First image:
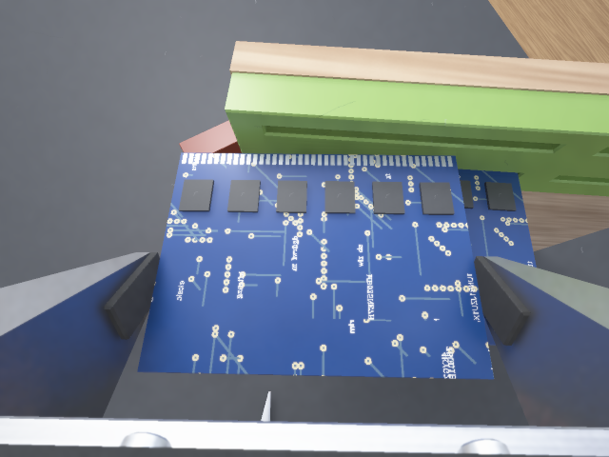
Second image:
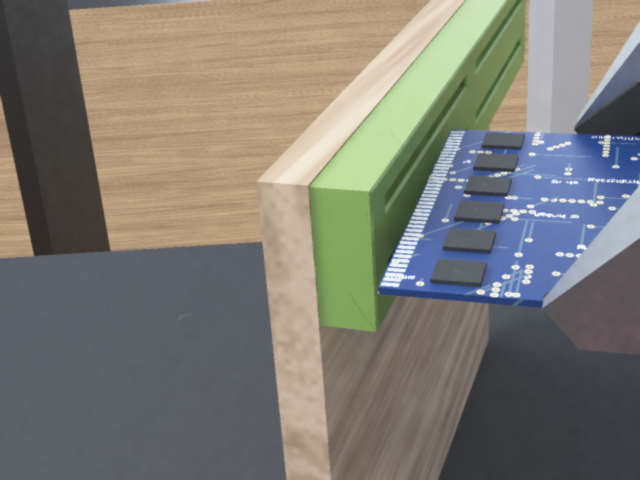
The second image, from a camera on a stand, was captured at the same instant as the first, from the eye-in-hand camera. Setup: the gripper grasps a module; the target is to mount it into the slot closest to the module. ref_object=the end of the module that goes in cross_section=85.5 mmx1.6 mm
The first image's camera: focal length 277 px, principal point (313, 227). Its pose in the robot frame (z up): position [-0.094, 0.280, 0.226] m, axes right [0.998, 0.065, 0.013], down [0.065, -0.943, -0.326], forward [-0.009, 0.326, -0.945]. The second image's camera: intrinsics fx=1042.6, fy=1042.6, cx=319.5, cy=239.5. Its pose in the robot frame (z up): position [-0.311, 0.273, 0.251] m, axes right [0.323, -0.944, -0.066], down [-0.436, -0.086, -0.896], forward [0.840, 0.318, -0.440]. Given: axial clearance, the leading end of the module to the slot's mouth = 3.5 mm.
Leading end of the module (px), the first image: (317, 155)
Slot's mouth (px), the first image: (410, 139)
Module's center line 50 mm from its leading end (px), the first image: (315, 323)
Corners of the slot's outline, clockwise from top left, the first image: (266, 127), (560, 145), (551, 151), (267, 134)
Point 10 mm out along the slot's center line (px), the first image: (412, 169)
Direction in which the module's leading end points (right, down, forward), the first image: [0.02, -0.95, 0.32]
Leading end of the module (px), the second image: (419, 199)
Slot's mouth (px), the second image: (432, 134)
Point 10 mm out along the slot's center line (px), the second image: (470, 136)
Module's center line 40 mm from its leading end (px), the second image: (596, 209)
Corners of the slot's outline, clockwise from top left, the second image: (466, 76), (466, 87), (386, 209), (386, 195)
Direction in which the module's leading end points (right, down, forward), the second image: [-0.96, -0.07, 0.28]
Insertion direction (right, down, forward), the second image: [-0.94, -0.09, 0.32]
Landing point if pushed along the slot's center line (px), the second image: (405, 198)
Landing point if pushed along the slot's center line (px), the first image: (318, 145)

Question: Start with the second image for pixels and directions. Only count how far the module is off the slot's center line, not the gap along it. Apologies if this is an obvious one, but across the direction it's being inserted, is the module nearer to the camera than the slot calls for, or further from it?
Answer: nearer

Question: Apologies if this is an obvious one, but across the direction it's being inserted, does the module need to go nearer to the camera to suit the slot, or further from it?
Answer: further

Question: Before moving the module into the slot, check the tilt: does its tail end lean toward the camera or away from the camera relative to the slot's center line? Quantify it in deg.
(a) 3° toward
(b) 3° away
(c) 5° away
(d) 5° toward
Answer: b

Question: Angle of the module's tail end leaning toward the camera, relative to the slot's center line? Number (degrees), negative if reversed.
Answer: -3

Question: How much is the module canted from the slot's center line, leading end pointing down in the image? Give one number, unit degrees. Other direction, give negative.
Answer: +1

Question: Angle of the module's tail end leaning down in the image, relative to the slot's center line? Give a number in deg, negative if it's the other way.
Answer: -1

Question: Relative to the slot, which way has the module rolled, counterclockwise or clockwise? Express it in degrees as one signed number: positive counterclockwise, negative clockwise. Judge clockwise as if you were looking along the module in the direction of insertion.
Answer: +1

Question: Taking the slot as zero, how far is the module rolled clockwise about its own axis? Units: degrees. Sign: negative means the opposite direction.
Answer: -1

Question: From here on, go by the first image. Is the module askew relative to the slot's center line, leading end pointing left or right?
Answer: Left

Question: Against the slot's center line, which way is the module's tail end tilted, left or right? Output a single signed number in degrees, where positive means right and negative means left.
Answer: +3
